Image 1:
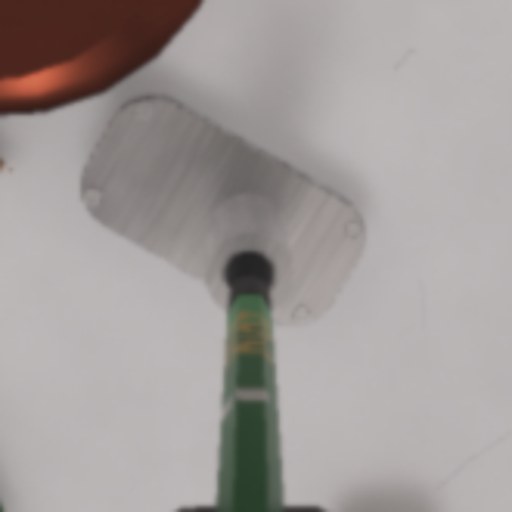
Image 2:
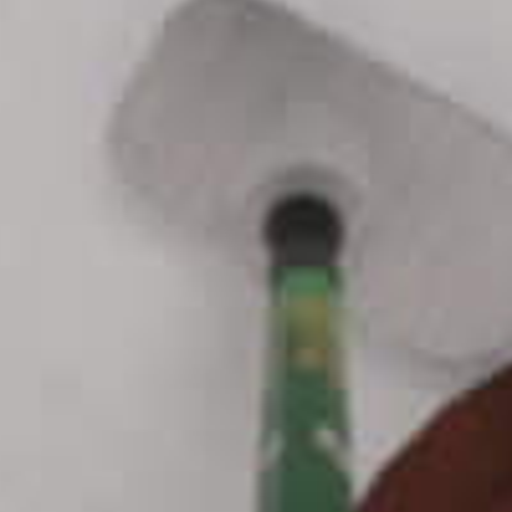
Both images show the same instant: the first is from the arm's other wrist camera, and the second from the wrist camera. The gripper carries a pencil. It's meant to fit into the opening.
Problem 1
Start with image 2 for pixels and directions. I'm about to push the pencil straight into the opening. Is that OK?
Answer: Yes. It's lined up and straight, so slide it straight in.
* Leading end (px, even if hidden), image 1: [249, 295]
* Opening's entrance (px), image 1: [249, 275]
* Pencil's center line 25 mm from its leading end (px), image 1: [249, 334]
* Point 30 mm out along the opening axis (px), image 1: [249, 316]
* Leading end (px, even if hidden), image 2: [304, 269]
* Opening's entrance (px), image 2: [303, 234]
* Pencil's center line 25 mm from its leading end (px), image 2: [304, 333]
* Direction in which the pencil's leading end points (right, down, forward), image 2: [0.09, -0.10, 0.99]
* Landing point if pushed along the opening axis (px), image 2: [303, 234]
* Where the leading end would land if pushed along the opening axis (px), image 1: [249, 275]
